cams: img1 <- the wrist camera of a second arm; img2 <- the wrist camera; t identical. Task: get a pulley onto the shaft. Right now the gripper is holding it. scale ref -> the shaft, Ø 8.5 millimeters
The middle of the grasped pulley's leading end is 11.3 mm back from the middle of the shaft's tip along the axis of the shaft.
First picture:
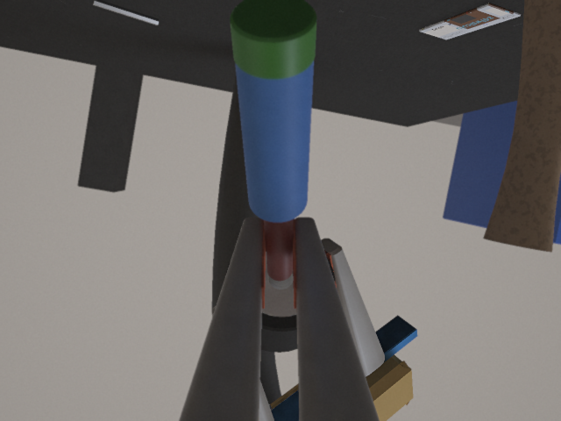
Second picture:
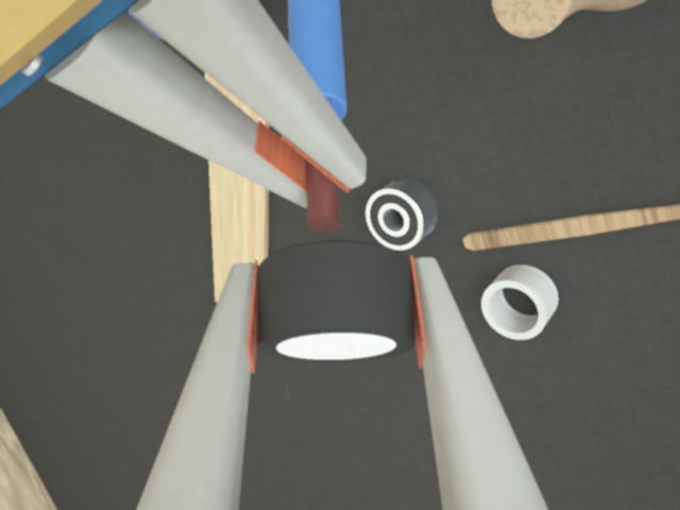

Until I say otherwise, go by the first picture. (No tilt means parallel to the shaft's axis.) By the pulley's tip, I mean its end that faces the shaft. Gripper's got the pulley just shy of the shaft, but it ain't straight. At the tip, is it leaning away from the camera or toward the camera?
Toward

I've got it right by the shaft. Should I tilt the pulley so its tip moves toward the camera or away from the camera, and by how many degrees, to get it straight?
Tip away from the camera, 3.4°

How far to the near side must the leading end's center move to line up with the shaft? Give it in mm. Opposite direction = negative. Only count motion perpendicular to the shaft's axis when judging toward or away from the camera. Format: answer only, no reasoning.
3.5

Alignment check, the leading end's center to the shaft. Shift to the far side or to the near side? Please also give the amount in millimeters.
near side, 3.5 mm

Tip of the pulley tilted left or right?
Right
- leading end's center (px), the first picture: (280, 278)
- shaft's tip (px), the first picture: (279, 269)
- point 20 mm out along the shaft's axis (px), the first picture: (280, 298)
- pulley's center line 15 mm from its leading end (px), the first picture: (278, 296)
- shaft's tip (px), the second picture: (323, 224)
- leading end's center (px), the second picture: (334, 267)
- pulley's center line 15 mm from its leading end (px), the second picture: (335, 323)
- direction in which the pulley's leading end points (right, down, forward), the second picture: [-0.03, -0.94, 0.35]
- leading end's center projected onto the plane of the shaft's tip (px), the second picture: (332, 228)
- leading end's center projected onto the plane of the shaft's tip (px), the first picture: (280, 260)

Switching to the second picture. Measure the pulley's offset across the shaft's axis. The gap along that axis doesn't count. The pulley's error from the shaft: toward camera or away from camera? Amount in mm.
Away from camera, 2.7 mm.

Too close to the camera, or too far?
Too far.
